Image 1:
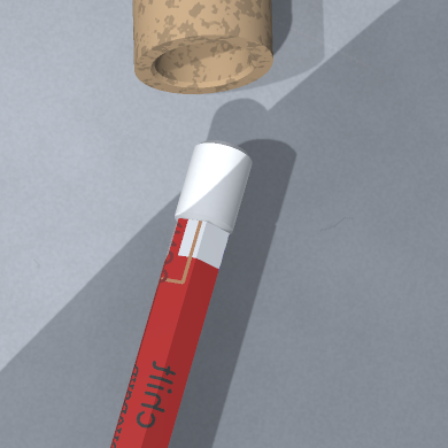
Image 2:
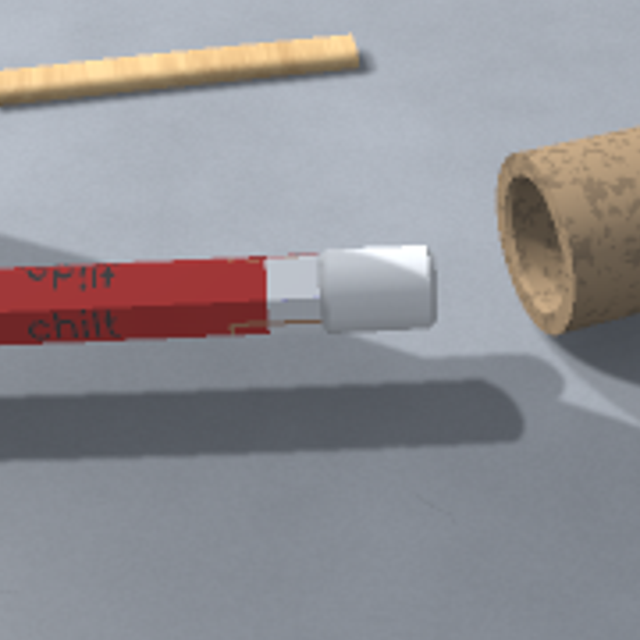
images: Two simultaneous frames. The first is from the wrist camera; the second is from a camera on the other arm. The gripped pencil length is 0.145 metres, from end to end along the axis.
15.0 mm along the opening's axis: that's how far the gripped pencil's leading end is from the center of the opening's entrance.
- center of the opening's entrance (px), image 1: (203,66)
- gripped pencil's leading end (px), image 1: (224,151)
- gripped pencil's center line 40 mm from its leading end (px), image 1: (161,369)
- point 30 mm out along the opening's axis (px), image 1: (207,235)
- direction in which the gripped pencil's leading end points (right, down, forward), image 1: [0.28, -0.96, 0.06]
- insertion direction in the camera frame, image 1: [-0.02, -1.00, 0.05]
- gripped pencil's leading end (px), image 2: (435,286)
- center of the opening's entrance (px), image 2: (533,244)
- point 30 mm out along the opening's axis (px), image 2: (313,296)
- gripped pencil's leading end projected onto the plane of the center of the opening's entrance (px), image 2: (544,260)
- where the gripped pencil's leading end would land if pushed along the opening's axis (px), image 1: (222,67)
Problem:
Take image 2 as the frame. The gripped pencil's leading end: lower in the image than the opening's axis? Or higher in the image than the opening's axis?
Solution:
lower
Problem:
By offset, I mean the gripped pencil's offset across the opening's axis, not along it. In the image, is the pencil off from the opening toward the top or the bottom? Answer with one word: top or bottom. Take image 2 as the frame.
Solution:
bottom
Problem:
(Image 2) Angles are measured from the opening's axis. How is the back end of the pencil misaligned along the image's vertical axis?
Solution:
Tilted up
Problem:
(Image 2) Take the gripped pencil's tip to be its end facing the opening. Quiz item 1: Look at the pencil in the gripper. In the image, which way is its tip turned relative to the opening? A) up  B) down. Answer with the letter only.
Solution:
B
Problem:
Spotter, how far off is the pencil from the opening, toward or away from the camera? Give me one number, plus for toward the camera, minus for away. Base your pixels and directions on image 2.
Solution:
+2 mm
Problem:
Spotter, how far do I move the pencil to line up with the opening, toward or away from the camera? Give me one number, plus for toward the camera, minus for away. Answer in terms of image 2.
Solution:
-2 mm
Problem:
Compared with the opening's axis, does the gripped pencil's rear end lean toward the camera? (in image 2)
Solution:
no
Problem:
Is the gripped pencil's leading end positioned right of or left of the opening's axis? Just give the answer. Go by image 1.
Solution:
right
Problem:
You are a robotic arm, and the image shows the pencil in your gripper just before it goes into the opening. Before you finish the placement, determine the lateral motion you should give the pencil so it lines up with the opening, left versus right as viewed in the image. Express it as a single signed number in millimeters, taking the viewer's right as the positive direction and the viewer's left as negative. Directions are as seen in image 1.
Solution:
-3 mm
